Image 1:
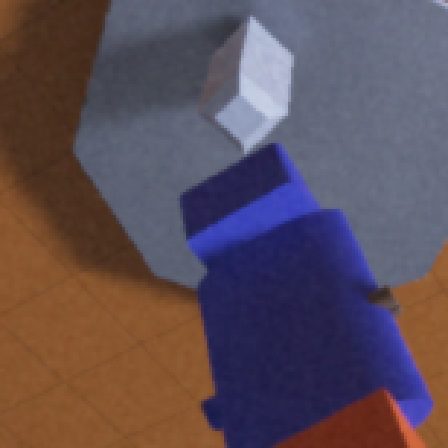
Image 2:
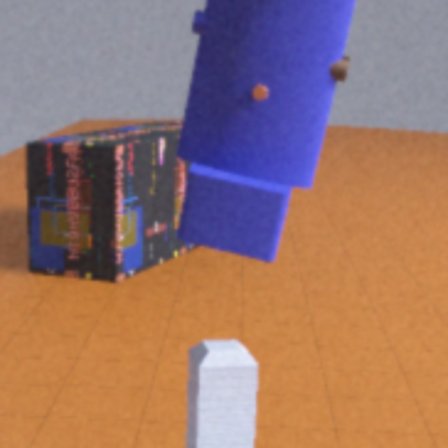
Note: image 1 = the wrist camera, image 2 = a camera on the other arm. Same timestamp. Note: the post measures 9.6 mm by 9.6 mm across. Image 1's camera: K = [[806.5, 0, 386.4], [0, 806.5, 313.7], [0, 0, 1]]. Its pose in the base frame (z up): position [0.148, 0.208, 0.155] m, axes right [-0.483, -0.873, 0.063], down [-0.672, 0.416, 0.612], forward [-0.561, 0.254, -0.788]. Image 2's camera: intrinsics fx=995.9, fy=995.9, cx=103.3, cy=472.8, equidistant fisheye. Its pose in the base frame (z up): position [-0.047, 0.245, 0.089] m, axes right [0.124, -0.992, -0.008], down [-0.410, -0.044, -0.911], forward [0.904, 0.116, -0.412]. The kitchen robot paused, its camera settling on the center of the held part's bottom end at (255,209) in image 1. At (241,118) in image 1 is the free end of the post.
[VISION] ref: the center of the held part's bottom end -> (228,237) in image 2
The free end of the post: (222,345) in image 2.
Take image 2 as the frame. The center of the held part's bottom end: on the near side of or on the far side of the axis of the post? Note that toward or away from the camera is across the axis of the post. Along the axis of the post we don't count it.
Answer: Near side
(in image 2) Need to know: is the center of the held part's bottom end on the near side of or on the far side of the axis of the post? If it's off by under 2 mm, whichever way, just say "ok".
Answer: Near side
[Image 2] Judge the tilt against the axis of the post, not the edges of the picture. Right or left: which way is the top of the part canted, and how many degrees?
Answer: Right, 10.5 degrees
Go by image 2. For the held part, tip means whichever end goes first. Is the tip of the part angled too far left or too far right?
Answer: Too far left
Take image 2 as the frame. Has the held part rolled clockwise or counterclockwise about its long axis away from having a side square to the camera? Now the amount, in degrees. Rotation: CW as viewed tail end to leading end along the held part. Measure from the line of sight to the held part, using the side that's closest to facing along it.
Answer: 1.7 deg clockwise
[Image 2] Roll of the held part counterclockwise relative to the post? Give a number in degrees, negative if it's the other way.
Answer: -17.7
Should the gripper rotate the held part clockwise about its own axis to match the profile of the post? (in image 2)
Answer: No
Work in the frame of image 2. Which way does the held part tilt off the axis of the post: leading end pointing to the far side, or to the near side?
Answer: Far side
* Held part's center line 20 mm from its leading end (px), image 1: (284,297)
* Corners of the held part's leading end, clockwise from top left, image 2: (187,213), (278,234), (273,264), (174,240)
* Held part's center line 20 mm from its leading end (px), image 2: (256,113)
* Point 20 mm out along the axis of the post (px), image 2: (226,225)
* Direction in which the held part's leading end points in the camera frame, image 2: [-0.16, 0.83, 0.54]
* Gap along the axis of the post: 19.1 mm
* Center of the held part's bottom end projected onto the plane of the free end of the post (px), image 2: (225,355)
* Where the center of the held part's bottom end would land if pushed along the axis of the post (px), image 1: (264,145)
